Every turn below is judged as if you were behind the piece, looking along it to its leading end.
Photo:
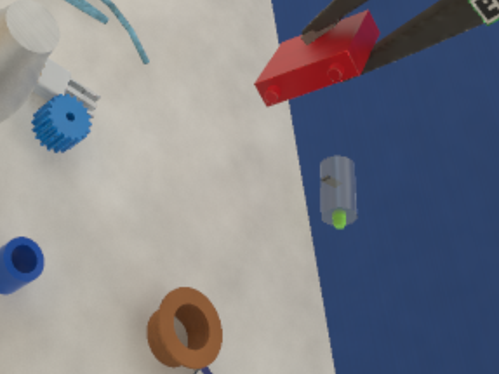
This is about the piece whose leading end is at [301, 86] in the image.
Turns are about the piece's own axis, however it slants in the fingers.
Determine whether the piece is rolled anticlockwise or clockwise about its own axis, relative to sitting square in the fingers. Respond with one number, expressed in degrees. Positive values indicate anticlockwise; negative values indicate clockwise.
13
